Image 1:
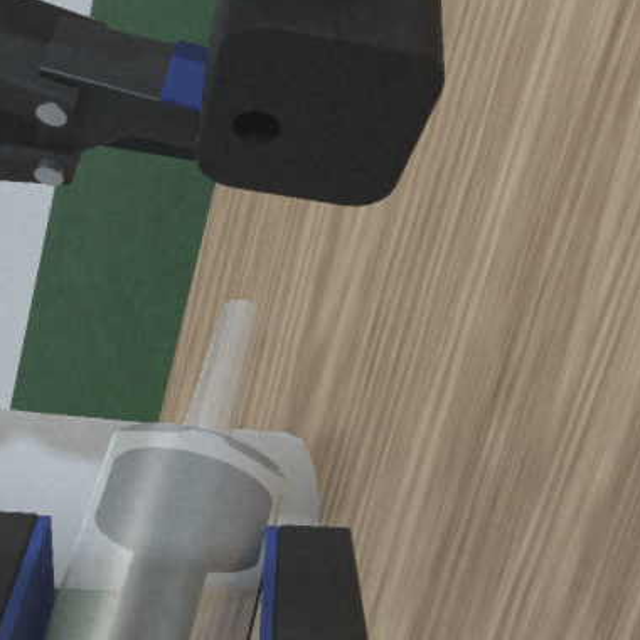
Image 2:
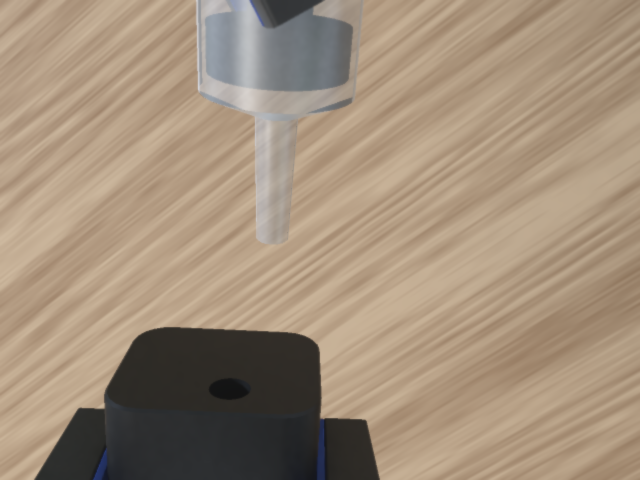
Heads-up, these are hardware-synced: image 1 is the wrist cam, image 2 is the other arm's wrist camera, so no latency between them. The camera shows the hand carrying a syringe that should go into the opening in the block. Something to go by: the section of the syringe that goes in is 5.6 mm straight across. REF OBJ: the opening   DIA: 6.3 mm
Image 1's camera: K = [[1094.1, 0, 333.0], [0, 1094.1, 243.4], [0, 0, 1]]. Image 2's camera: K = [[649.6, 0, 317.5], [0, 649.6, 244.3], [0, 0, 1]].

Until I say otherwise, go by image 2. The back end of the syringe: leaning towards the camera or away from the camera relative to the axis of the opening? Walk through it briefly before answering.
If it were straight, the syringe would be seen about 73° from end-on
It's seen about 63° from end-on
Its back end leans 73 - 63 = 10° towards the camera, so its leading end points away from the camera
So: Towards

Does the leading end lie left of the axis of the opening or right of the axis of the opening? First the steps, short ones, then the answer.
Leading end at [272, 237], opening at [229, 388]
Gap along the axis ≈ 23.7 mm
Pushed straight in, it lands at [266, 387]
Its miss has a component of 36.6 px right
Scale that way ≈ 6.69 px/mm
Offset = 36.6 / 6.69 = 5.5 mm
So: Right

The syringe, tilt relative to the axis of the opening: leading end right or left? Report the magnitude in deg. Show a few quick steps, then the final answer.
Leading end at [272, 237]
20 mm back along its center line: [277, 95]
If it were straight, that would be at [278, 91]
The difference has a component of 1.4 px left
At about 7.81 px/mm, that's 1.4 / 7.81 = 0.2 mm
Its back end leans asin(0.2 / 20) = 1° that way, so its leading end points right
So: Right, 1°

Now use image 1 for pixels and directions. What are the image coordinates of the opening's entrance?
[256, 127]

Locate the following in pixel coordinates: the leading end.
[242, 310]

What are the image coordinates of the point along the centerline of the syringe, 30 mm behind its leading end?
[174, 550]

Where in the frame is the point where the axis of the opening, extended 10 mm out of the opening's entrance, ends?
[251, 190]

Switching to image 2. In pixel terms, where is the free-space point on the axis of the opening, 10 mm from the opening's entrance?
[231, 327]

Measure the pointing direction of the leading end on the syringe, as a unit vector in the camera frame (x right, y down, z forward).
[-0.06, 0.89, 0.46]

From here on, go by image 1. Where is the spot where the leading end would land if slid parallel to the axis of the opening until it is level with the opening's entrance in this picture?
[255, 154]

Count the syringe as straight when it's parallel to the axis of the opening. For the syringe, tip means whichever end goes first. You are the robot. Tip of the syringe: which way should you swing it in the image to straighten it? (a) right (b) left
b

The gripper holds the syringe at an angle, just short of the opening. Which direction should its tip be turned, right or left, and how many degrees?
Left, 10 degrees
